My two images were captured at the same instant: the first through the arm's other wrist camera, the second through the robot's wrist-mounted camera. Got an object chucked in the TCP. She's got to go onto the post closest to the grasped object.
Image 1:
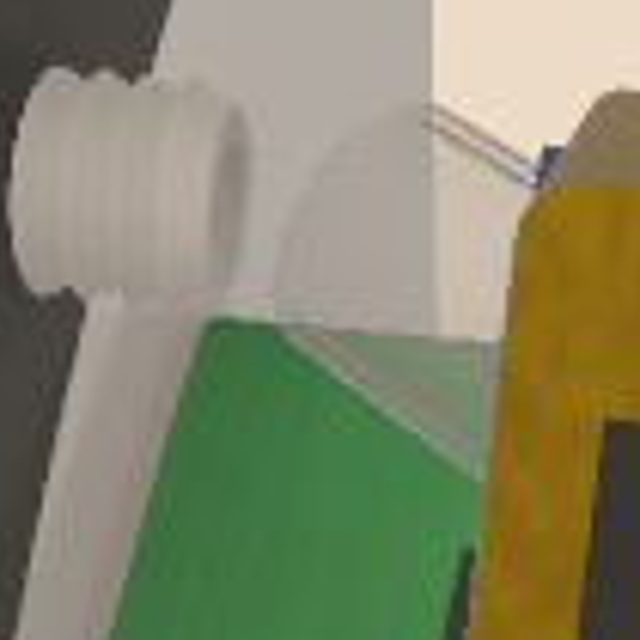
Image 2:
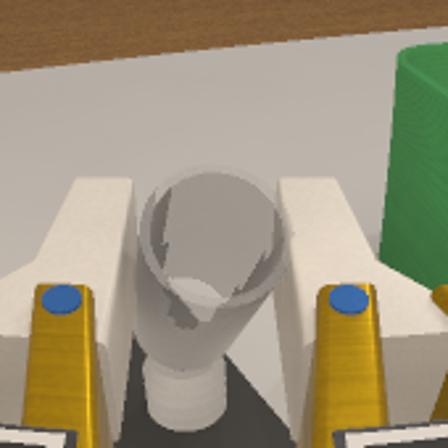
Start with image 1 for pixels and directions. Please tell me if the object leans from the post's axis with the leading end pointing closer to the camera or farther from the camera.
farther
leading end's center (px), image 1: (372, 227)
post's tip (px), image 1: (231, 198)
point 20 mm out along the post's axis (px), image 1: (500, 221)
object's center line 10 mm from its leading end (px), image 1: (474, 296)
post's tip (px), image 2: (183, 356)
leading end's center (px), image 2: (184, 320)
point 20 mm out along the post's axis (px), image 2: (177, 280)
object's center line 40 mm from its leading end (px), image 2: (211, 249)
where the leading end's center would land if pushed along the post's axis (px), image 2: (187, 359)
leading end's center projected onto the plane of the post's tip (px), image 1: (229, 214)
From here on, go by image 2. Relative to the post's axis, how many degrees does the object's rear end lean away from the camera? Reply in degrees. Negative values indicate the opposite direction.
-35
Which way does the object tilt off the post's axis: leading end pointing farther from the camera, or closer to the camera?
farther
